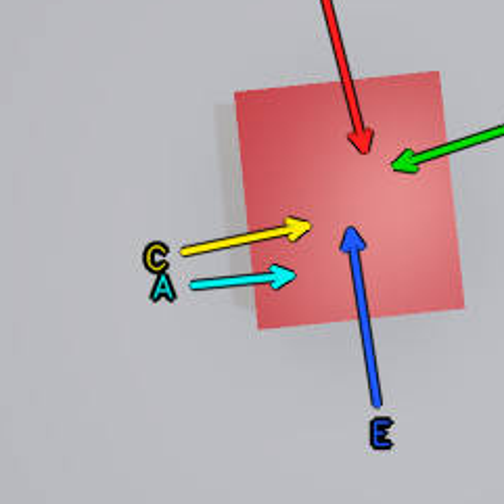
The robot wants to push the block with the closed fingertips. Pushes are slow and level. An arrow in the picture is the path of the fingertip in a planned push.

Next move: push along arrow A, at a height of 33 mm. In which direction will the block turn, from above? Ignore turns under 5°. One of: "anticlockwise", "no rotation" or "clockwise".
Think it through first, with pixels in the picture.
The push goes from (193, 285) to (290, 275).
In the picture, it goes mostly right.
The center of mass is at (348, 210). Projected to the push's height, it's at (349, 202).
The push's line passes below the center of mass.
Pushing right, below the center of mass, turns it counterclockwise.
Answer: anticlockwise
